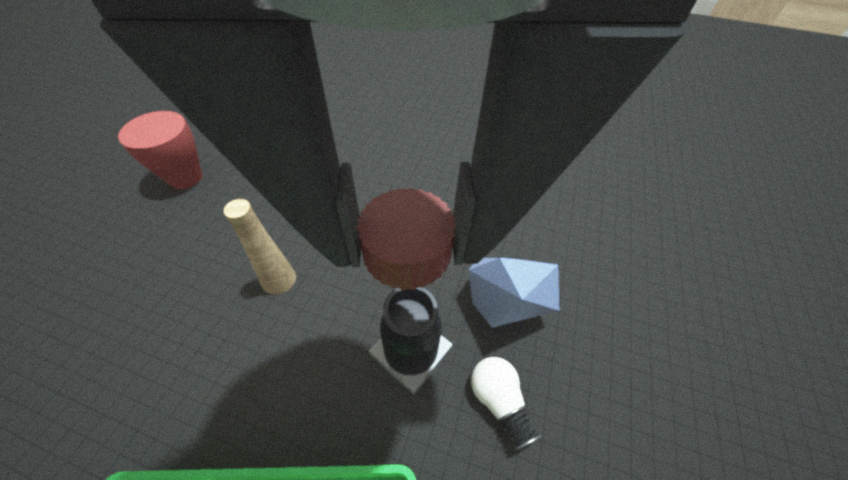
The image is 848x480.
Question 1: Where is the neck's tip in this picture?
(410, 308)

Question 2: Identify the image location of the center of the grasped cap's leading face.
(407, 250)

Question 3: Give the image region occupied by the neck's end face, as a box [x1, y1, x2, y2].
[384, 284, 437, 334]

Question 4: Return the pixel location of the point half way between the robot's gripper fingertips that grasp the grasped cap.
(407, 248)

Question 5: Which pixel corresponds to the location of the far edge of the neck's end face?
(410, 284)

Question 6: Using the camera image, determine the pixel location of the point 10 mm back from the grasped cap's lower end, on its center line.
(406, 232)

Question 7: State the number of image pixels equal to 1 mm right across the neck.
2.4

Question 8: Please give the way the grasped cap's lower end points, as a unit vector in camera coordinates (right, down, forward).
[-0.02, 0.60, 0.80]

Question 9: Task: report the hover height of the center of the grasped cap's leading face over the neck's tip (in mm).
43 mm

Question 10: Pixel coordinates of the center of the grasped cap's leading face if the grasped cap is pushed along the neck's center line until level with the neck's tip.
(408, 307)

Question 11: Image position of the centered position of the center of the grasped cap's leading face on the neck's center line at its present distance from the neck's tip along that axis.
(410, 251)

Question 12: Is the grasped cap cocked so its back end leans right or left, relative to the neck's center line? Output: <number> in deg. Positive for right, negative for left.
0

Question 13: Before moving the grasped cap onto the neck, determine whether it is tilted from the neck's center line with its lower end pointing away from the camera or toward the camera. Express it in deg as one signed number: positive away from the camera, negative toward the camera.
0

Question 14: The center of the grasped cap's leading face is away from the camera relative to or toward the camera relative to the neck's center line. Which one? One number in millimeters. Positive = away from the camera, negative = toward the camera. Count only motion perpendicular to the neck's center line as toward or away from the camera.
0

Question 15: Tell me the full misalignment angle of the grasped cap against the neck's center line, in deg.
0°
